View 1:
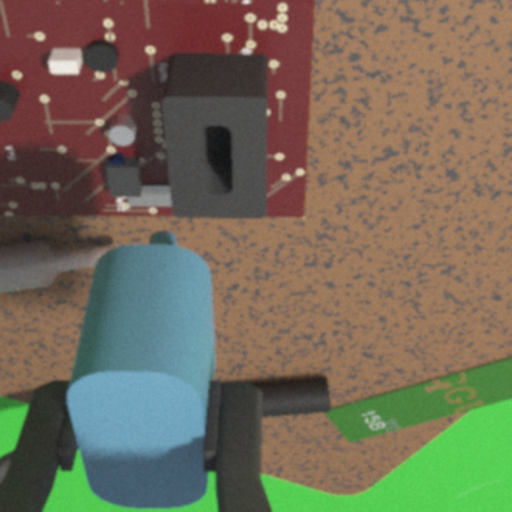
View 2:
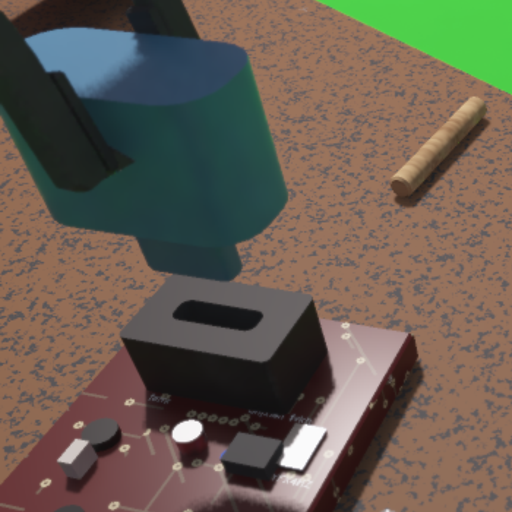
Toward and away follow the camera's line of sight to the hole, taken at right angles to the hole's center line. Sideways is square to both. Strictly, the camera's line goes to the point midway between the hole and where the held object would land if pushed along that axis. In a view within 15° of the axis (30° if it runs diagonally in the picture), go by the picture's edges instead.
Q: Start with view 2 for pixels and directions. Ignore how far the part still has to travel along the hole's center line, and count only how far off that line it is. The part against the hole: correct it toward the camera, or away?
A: away

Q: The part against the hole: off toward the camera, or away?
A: toward the camera
